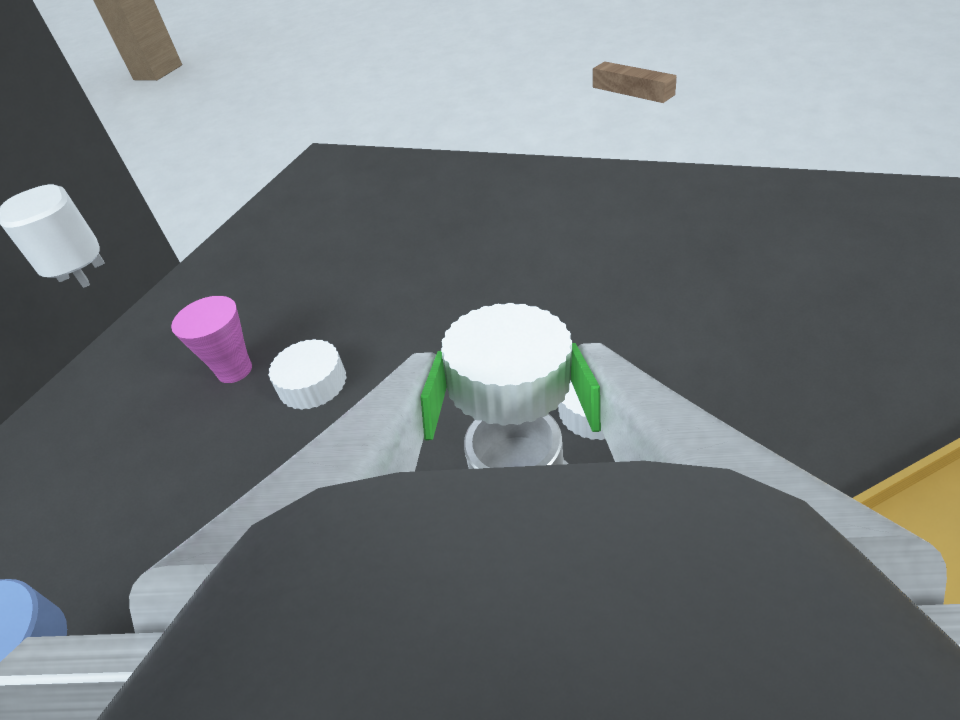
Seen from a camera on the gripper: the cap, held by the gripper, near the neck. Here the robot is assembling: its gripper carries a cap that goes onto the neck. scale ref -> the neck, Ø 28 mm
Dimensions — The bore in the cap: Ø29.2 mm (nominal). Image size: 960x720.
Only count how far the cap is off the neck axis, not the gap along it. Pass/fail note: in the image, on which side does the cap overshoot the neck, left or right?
Right

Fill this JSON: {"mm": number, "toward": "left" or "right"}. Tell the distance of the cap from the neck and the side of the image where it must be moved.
{"mm": 1.3, "toward": "left"}

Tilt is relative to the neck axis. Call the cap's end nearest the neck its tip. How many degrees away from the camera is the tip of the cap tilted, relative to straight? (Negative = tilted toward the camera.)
-3°

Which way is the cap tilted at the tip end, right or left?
Left

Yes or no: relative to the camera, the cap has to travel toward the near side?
Yes
